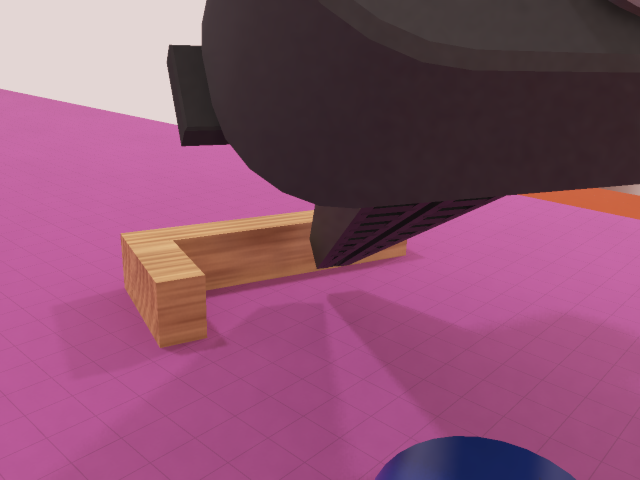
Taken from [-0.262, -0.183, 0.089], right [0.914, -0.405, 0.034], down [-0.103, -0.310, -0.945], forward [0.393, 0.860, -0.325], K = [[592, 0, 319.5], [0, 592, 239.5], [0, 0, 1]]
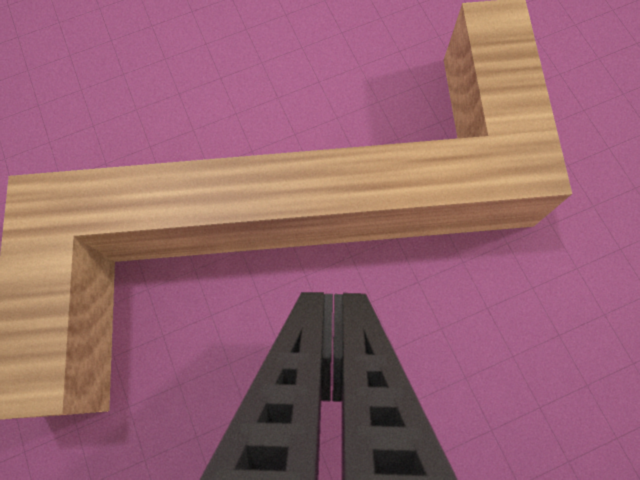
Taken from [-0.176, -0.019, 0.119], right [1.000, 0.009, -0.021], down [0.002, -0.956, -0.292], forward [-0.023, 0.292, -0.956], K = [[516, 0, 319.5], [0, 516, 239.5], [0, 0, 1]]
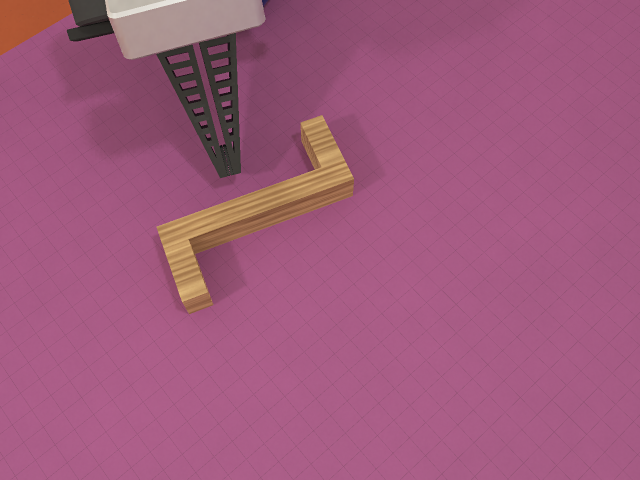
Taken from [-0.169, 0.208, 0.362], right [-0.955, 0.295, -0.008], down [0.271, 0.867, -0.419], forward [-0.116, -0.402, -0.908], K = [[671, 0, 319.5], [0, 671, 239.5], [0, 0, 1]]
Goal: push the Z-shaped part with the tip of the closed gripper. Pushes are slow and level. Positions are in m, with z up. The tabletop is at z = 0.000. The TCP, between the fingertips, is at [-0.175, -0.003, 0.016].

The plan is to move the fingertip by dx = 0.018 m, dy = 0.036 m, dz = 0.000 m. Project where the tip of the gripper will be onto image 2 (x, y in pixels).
[415, 153]

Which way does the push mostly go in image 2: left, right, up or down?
up

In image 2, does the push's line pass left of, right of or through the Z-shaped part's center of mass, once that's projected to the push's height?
Right of it

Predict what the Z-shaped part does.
It slides, and turns counterclockwise by about 10° (seen from above).
